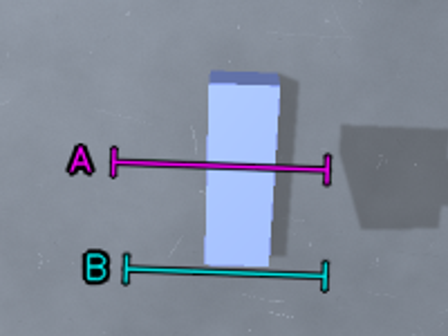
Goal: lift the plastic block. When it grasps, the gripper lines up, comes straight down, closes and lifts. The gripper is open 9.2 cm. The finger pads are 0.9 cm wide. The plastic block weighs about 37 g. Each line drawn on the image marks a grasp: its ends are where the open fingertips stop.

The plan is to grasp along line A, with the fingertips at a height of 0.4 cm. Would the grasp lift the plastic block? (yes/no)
yes
